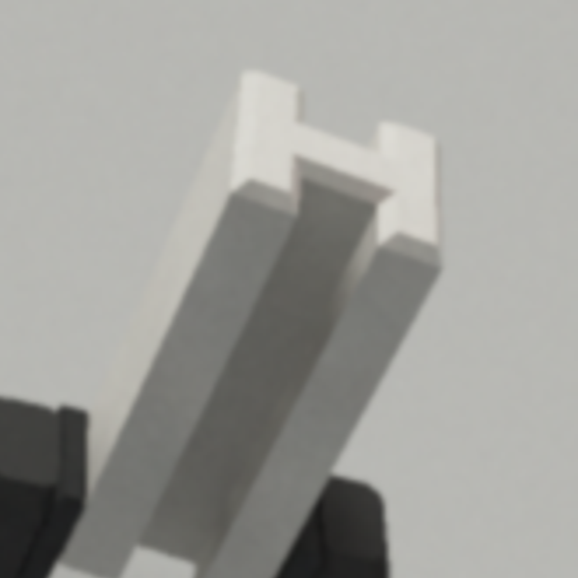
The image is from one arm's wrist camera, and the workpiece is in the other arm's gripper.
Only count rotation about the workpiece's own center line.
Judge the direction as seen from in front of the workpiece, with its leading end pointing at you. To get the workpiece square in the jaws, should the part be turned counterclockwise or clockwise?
counterclockwise

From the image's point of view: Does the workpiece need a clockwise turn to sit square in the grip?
no

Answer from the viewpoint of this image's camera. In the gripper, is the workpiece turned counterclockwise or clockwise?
clockwise

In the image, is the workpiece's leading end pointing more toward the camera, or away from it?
toward

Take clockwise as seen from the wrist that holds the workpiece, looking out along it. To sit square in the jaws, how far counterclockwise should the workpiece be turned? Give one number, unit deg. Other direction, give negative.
-7
